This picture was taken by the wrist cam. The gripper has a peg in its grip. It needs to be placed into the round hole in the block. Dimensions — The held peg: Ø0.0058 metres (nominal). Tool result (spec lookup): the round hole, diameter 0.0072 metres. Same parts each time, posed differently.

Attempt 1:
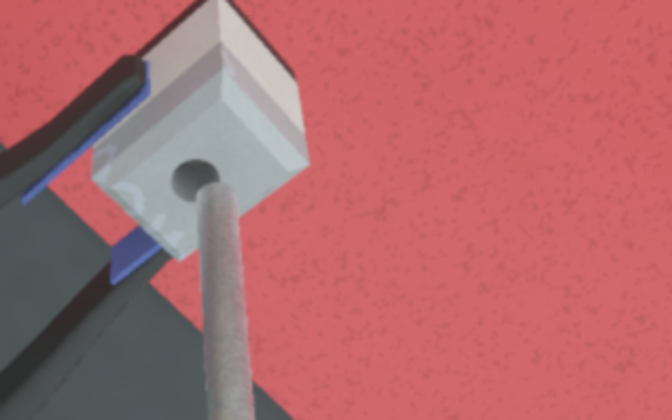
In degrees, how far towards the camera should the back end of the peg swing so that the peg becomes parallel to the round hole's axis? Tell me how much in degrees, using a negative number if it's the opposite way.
10.9
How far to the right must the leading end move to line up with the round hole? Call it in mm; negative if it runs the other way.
-2.9
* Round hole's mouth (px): [195, 181]
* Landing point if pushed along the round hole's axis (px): [215, 176]

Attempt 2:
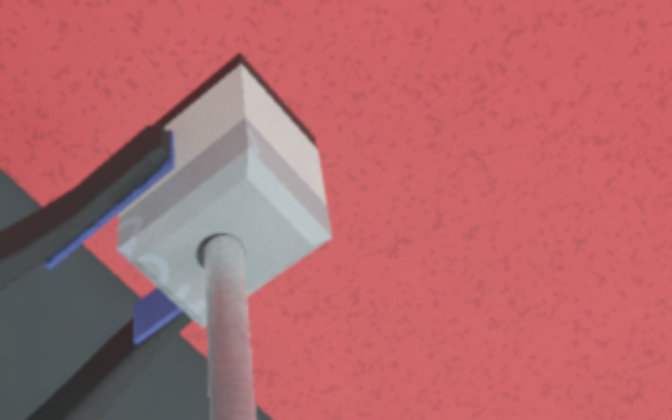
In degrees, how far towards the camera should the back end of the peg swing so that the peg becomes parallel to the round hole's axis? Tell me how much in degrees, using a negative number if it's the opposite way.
0.0
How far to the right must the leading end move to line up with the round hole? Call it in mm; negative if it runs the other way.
-0.5
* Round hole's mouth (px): [220, 253]
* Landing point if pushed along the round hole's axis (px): [223, 251]

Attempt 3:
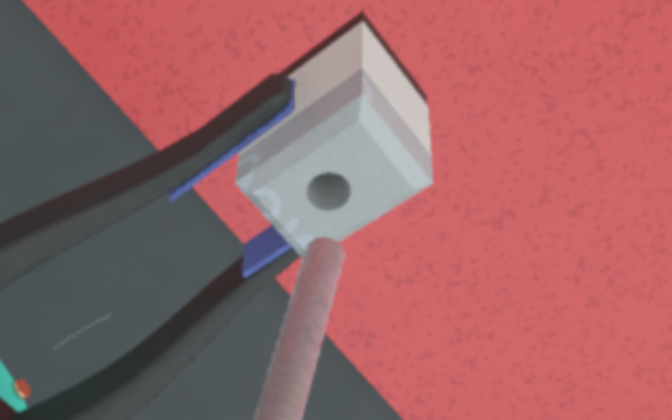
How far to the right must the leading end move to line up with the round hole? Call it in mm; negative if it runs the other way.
0.2
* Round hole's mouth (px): [328, 191]
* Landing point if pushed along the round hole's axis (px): [328, 166]

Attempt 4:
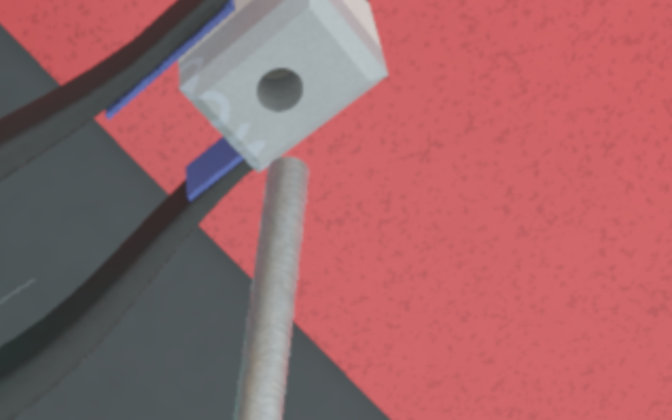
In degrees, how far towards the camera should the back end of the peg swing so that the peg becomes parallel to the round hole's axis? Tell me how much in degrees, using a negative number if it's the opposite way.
14.4
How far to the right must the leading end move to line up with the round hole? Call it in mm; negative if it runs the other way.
0.4
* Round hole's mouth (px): [279, 90]
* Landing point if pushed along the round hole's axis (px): [276, 83]

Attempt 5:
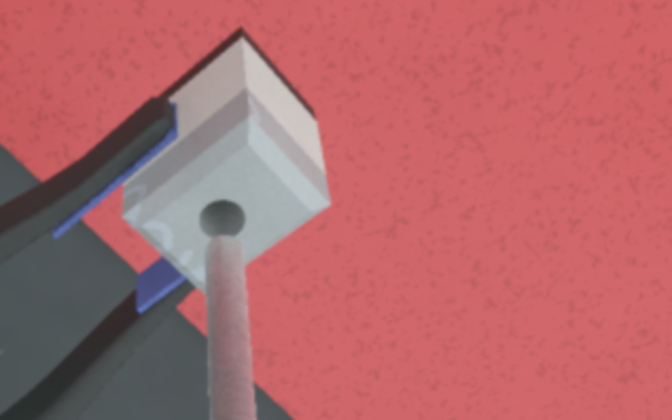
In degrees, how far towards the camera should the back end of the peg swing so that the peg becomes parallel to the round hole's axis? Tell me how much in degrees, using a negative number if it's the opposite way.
0.0
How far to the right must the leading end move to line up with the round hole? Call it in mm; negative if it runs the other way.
0.0
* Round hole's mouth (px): [222, 220]
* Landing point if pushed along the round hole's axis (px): [222, 220]

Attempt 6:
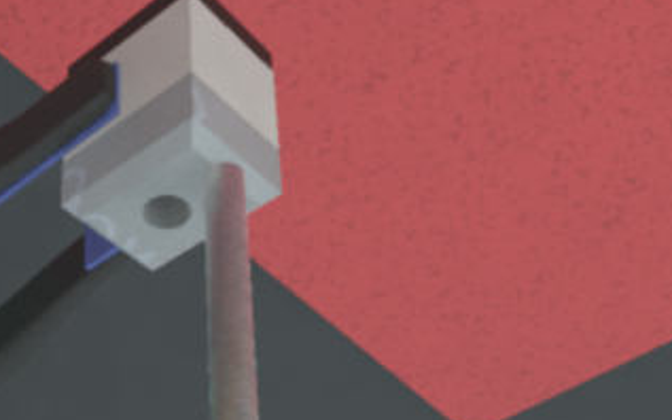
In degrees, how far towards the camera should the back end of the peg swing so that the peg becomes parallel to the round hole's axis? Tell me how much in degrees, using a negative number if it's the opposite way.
-0.2
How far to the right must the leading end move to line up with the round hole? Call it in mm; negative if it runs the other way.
-8.2
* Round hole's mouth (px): [166, 212]
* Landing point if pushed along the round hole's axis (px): [223, 176]

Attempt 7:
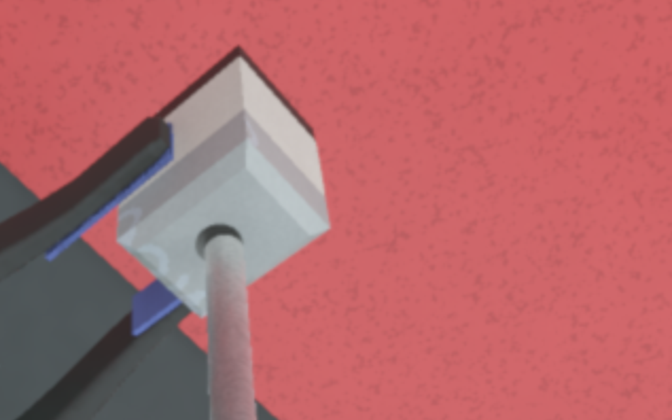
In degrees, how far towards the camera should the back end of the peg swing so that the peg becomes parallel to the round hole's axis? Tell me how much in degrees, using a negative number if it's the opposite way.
0.0
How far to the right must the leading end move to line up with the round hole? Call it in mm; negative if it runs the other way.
-0.7
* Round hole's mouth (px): [219, 244]
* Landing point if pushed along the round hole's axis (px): [223, 243]

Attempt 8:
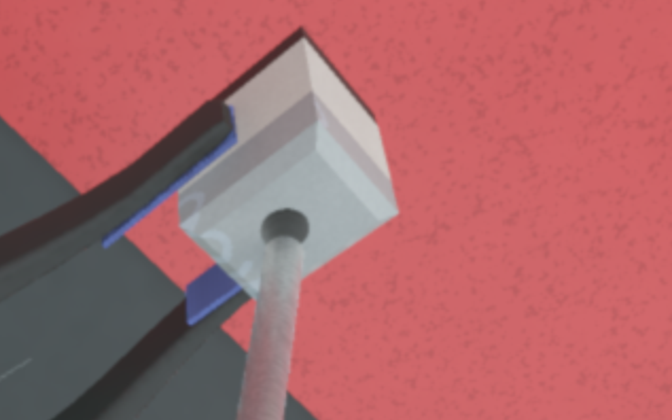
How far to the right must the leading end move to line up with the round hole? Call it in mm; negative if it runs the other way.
0.5
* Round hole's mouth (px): [284, 229]
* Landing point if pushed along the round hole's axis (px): [284, 249]
